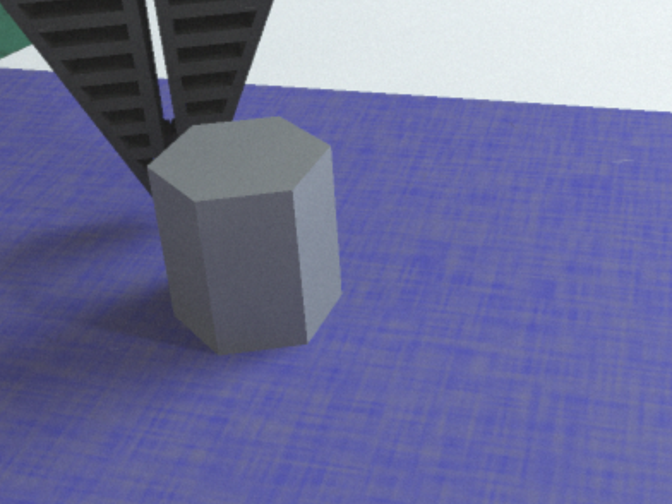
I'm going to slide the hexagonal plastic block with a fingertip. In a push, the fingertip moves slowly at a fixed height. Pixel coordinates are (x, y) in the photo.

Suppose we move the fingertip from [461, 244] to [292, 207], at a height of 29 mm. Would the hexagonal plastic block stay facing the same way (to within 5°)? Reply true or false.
true
